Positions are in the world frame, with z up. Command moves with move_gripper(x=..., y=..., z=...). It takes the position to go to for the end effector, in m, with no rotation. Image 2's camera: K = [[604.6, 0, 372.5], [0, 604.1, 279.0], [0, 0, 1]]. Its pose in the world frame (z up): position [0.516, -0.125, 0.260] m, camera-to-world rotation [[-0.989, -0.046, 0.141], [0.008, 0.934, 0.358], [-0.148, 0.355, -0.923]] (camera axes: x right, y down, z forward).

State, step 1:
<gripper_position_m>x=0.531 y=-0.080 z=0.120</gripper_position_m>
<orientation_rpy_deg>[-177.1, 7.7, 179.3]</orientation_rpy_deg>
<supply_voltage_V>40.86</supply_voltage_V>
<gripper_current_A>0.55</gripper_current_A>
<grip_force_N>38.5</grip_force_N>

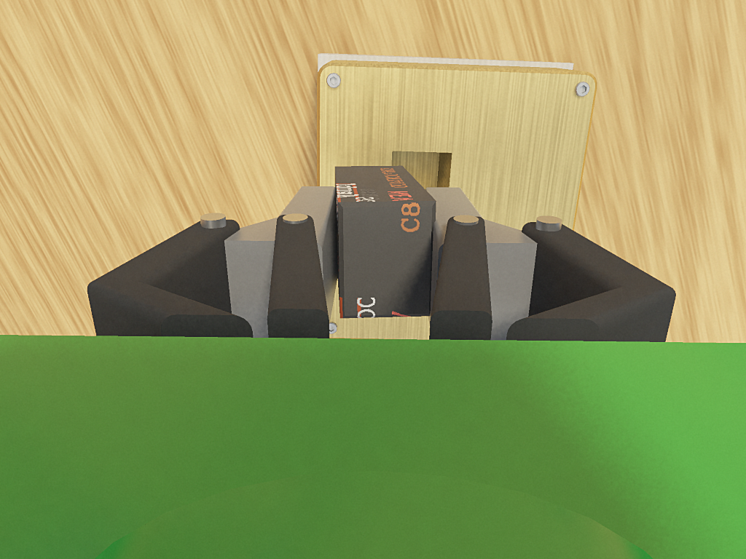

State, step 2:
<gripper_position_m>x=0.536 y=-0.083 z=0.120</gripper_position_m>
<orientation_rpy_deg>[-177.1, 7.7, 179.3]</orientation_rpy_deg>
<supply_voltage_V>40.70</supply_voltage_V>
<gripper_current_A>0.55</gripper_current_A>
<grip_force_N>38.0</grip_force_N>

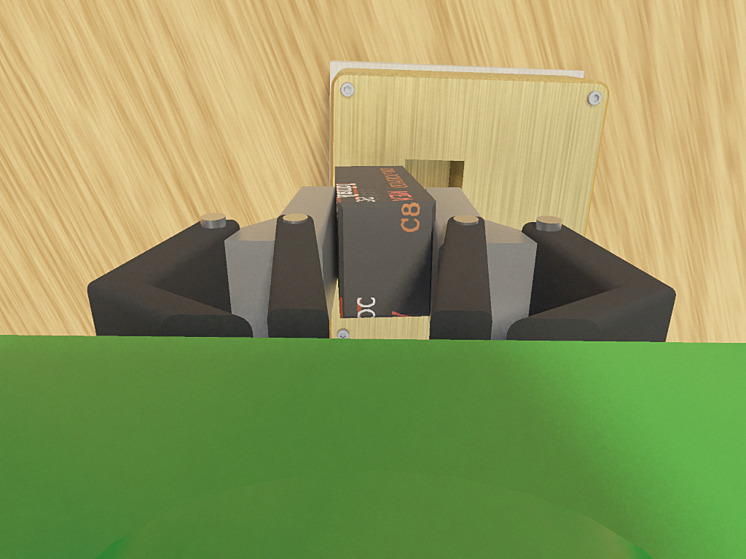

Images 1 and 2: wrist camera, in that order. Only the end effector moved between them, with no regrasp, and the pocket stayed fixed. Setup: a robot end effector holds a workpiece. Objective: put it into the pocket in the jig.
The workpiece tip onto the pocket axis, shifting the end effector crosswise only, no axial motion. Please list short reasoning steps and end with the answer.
Now at x=0.536 y=-0.083 z=0.120
Move by x=-0.023 y=0.006 z=-0.004
x: 0.536 - 0.023 = 0.513
y: -0.083 + 0.006 = -0.077
z: 0.120 - 0.004 = 0.116
Final answer: move_gripper(x=0.513, y=-0.077, z=0.116)
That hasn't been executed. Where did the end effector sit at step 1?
x=0.531 y=-0.080 z=0.120
